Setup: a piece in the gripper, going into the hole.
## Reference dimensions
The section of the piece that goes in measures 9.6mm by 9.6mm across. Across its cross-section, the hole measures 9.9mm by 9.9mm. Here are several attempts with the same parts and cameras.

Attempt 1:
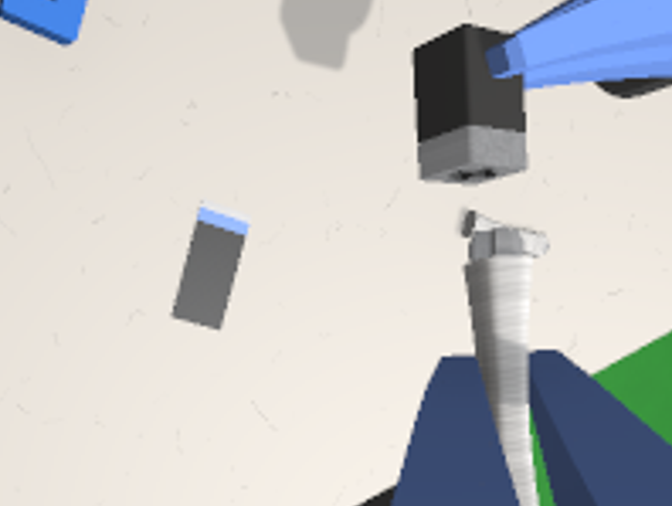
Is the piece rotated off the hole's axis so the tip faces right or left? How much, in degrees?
0 degrees
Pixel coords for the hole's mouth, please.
x=472, y=174

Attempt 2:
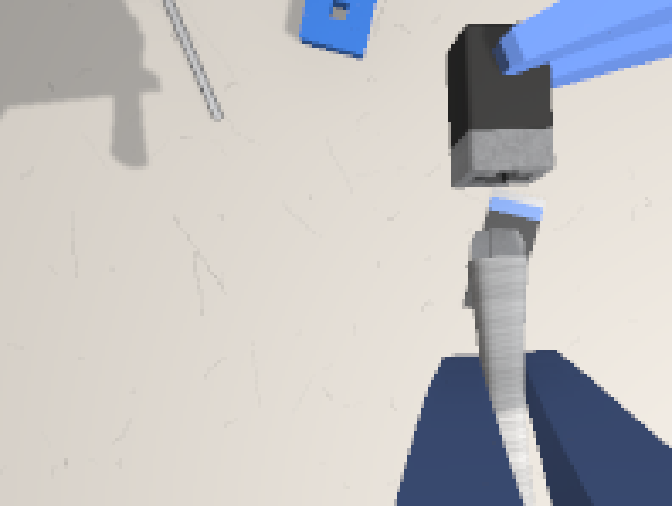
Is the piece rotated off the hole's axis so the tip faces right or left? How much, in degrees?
0 degrees
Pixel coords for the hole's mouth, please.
x=501, y=178

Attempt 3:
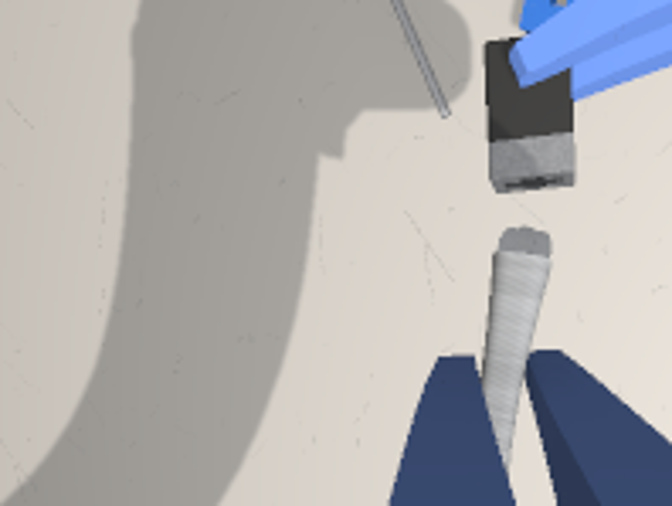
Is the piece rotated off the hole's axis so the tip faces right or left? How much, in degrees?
right, 12 degrees
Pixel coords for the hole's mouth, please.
x=533, y=183

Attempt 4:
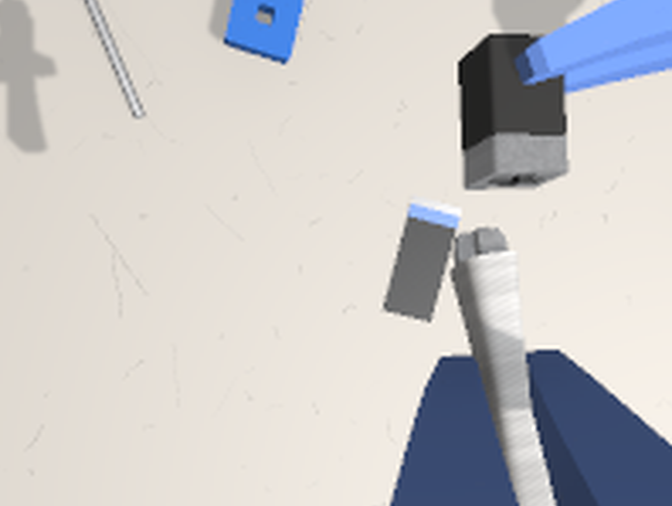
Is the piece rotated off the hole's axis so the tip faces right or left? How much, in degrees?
left, 7 degrees
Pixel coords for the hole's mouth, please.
x=514, y=181

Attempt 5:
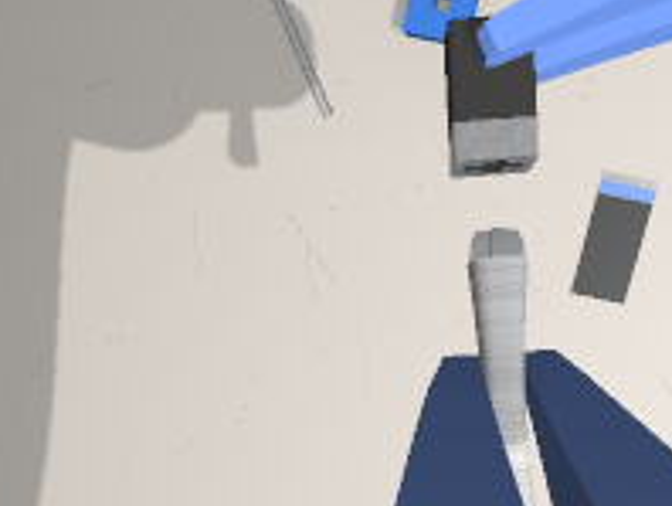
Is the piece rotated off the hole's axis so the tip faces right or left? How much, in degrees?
0 degrees
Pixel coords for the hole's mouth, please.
x=492, y=167

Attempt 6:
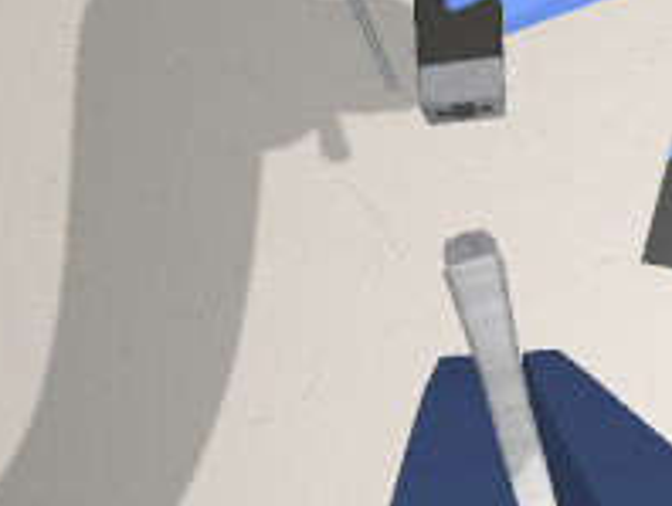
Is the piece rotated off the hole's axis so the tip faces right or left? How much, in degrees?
left, 12 degrees
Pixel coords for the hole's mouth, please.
x=463, y=111

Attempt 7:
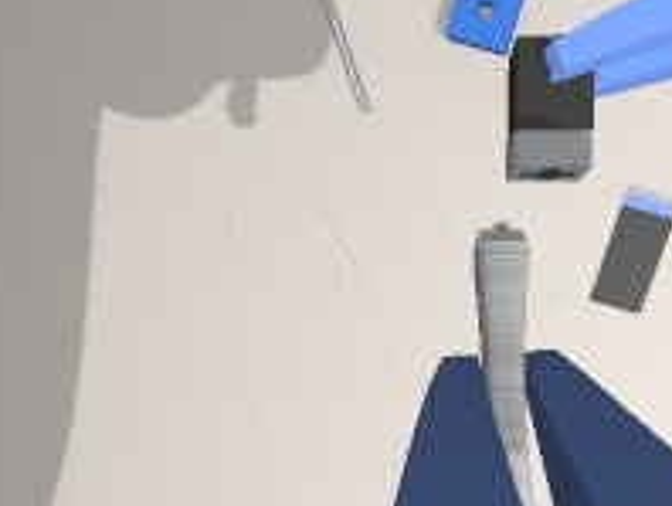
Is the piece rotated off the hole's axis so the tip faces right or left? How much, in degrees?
left, 2 degrees
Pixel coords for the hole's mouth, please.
x=547, y=174

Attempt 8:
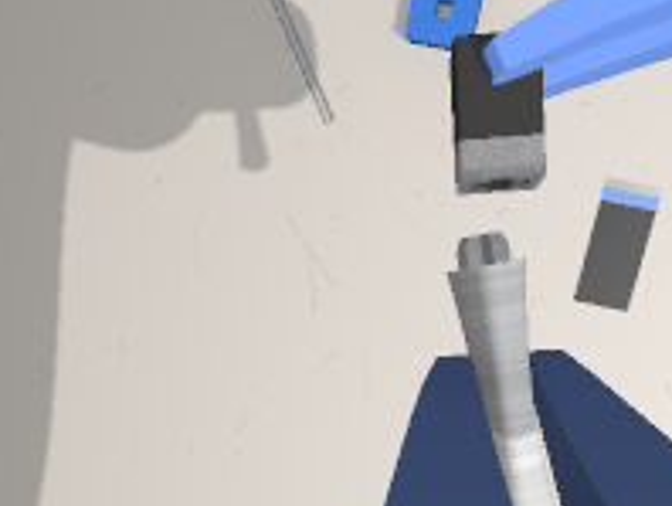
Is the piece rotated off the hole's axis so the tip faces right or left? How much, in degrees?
left, 6 degrees
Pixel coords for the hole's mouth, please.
x=499, y=184
